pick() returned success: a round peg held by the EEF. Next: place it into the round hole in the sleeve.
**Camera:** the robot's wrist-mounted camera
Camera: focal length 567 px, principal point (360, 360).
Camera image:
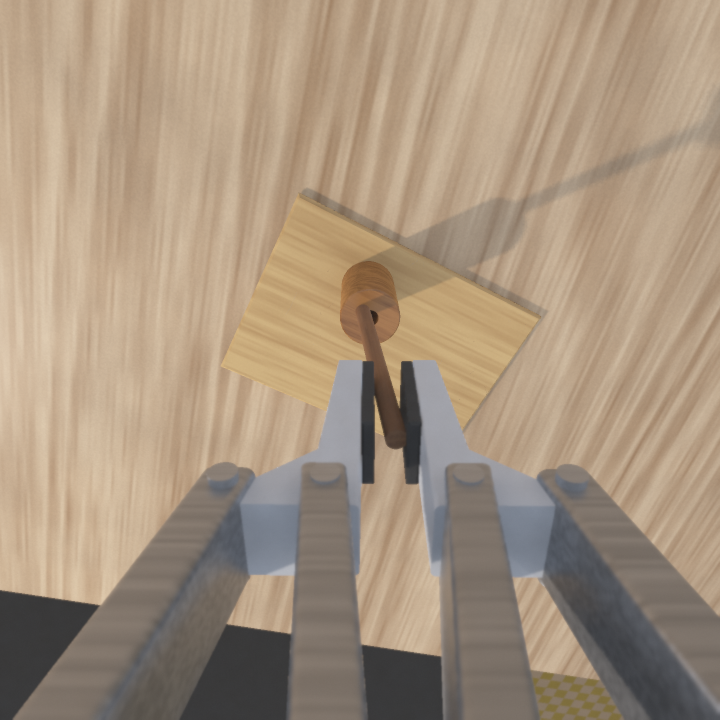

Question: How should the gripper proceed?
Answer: Swing the round peg's rear end 4.5° to the left, pivoting on its tip. Move the round peg 2 mm to the right and 2 mm away from the viewer. Then guide it straight in.
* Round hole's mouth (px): (370, 318)
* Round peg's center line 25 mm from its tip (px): (372, 347)
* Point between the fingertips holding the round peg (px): (386, 388)
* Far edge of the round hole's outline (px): (370, 326)
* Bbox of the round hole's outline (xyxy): [361, 310, 378, 326]
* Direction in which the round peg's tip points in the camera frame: [-0.09, -0.44, 0.89]
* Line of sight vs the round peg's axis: 21.9°
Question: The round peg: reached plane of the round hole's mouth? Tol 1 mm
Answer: Yes
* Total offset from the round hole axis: 3 mm
